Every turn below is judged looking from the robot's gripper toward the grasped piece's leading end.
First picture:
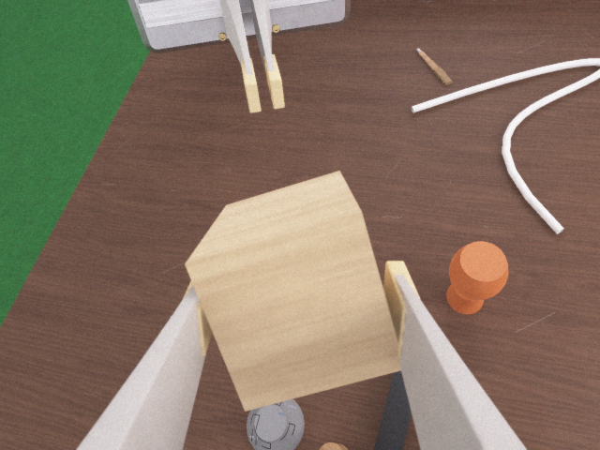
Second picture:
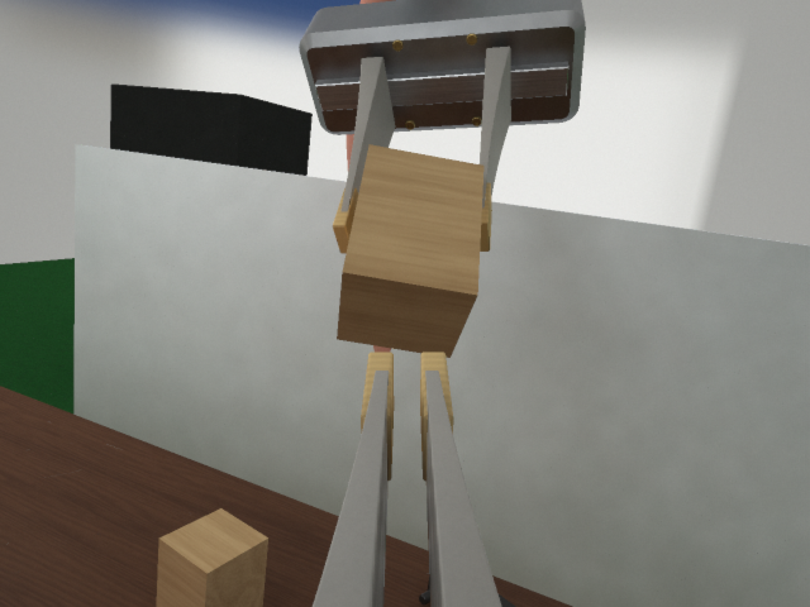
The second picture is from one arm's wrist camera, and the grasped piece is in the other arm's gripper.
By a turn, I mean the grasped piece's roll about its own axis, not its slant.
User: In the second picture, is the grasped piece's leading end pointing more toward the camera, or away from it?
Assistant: toward
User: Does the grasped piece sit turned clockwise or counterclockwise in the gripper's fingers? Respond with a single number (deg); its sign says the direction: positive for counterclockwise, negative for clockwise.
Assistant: +17
